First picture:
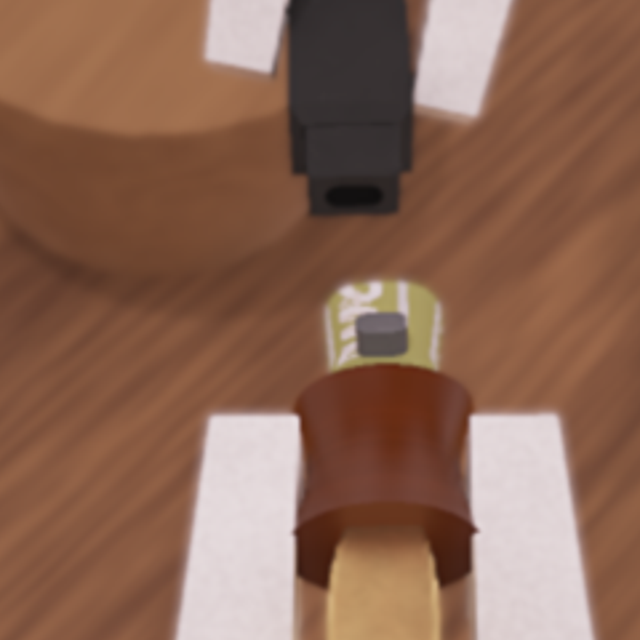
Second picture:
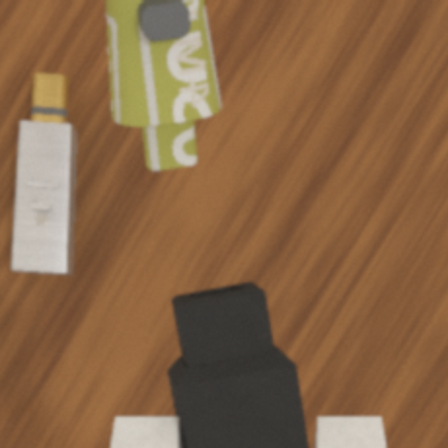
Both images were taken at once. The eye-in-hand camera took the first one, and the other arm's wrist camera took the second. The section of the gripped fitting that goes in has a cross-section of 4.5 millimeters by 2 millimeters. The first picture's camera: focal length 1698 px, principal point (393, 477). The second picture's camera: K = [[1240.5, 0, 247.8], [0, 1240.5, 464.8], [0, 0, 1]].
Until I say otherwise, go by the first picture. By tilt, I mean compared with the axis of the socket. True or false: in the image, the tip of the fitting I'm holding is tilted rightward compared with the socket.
True

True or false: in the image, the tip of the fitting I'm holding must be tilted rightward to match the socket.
False

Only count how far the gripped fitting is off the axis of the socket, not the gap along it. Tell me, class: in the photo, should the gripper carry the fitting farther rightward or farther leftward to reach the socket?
It should carry it farther leftward.

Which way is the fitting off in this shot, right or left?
It's off to the right.

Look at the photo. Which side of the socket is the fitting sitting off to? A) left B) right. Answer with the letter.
B

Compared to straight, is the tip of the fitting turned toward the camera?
No

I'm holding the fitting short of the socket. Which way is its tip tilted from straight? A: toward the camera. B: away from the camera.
B

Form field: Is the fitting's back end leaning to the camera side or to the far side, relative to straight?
The back end leans 18° to the camera side.
